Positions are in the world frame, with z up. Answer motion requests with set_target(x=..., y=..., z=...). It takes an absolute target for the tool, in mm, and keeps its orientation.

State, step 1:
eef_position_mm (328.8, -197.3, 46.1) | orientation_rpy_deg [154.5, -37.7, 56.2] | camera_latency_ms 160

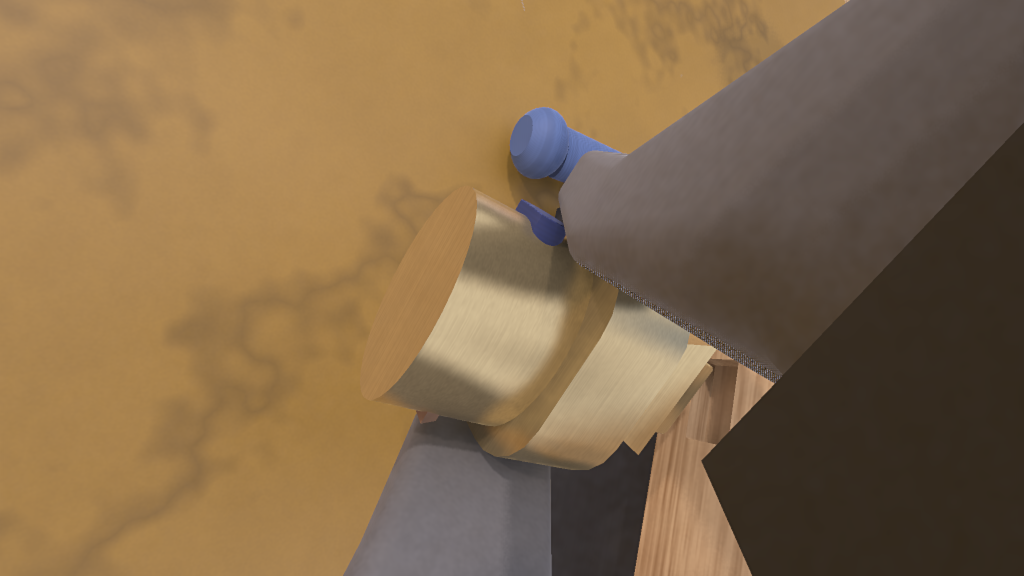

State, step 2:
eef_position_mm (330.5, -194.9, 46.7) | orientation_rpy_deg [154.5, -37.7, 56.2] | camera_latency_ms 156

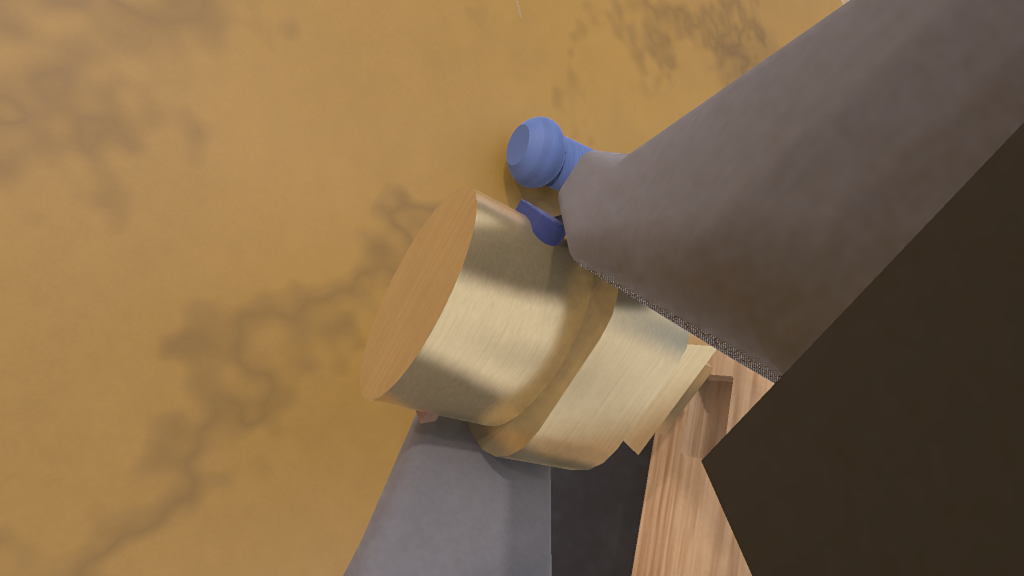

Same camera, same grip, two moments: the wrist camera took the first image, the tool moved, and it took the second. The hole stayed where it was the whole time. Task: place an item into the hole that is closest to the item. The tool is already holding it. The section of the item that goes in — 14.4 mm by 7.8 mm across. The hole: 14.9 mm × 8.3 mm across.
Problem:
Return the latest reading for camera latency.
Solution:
156 ms

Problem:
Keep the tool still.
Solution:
set_target(x=330.5, y=-194.9, z=46.7)

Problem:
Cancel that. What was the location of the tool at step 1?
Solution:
(328.8, -197.3, 46.1)
